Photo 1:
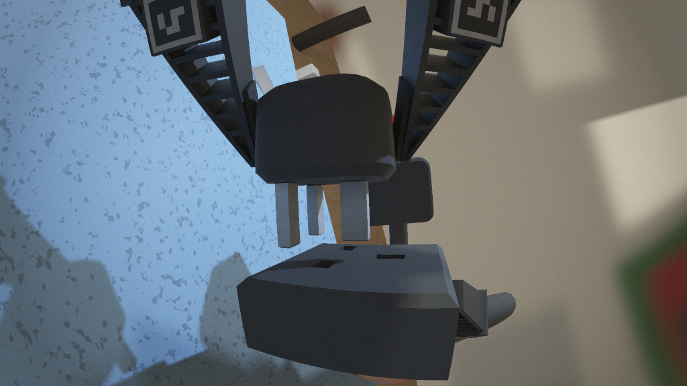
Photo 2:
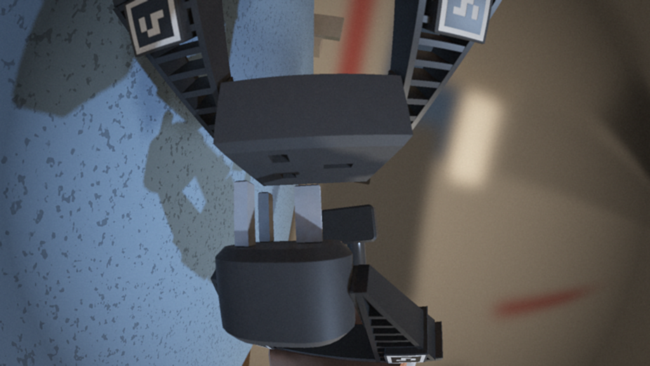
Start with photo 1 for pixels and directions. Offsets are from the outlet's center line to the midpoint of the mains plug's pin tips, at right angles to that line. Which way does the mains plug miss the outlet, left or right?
left
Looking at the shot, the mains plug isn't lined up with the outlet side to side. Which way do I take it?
Right
